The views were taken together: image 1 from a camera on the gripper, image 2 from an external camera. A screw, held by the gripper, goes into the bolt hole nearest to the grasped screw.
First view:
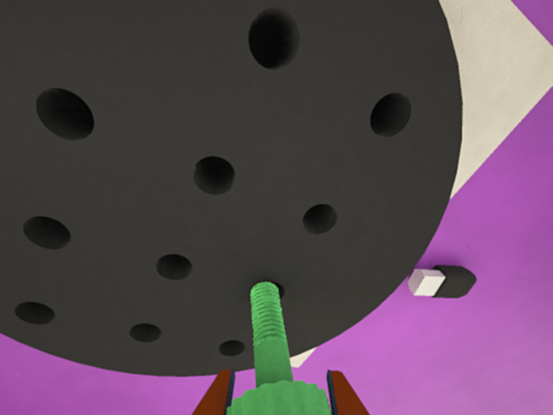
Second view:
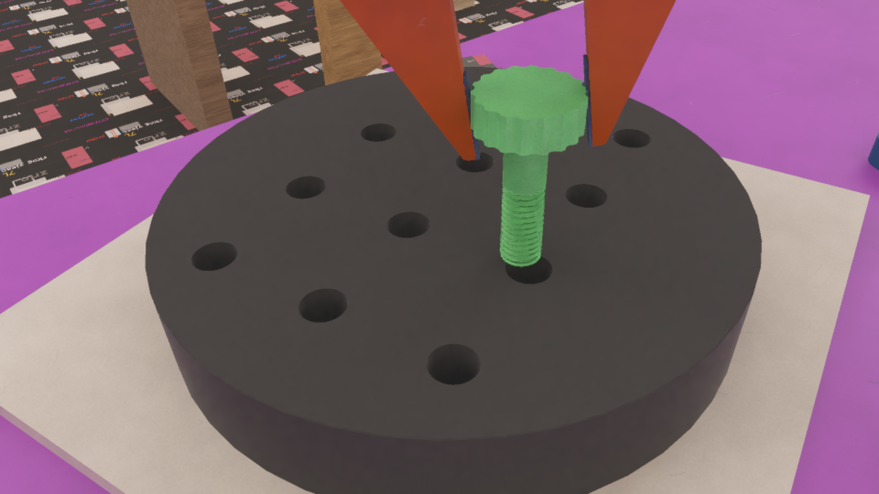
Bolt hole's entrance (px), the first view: (269, 293)
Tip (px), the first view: (264, 291)
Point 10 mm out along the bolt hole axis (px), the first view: (272, 312)
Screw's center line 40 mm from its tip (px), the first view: (276, 397)
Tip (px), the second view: (520, 254)
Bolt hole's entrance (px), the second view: (528, 268)
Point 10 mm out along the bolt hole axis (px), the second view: (530, 241)
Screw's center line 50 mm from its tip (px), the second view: (528, 98)
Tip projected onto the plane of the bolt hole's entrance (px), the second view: (520, 259)
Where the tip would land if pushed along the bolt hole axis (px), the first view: (263, 287)
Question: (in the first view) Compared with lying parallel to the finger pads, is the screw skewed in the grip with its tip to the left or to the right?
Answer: Left
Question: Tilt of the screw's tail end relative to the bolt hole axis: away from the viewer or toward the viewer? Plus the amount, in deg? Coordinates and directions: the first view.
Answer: 0 deg
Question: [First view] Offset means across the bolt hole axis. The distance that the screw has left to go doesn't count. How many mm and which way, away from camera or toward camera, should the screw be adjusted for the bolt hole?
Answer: 4.0 mm away from the camera.
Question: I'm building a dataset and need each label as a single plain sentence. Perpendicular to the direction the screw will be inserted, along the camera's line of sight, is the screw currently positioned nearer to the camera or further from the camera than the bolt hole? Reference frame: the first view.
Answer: It is positioned nearer to the camera.
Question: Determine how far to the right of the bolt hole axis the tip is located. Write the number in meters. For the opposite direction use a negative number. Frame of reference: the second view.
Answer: -0.0027
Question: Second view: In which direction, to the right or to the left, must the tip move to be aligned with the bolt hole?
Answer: Right
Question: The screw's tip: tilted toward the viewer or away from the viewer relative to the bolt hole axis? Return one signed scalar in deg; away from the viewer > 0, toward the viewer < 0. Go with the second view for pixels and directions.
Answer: 0
